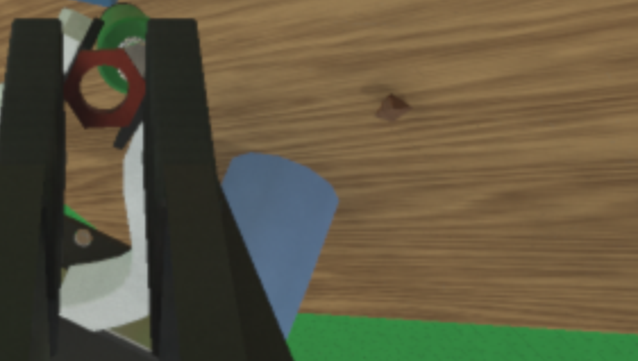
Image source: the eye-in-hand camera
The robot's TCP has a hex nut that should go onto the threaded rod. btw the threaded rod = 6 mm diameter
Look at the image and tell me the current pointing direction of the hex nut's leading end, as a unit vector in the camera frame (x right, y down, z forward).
[0.00, -0.12, 0.99]
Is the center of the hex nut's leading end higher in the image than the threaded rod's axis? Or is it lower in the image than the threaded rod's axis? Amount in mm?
lower, 2 mm
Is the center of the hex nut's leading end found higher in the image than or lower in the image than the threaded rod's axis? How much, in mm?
lower, 2 mm
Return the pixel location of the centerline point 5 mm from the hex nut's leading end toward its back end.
[104, 89]
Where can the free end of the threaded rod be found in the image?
[138, 63]
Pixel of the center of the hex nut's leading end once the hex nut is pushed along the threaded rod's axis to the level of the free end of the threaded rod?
[104, 80]
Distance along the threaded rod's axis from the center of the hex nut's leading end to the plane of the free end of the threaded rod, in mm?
Unclear when looking along the axis: roughly 0 to 11 mm. A side view would help.
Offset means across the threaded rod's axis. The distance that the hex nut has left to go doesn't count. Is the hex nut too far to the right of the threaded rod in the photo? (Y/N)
N
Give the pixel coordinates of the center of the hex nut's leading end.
[104, 85]
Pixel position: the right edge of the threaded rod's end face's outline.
[159, 63]
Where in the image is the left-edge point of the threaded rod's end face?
[117, 63]
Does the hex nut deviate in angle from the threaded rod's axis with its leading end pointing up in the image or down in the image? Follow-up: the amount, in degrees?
0 degrees
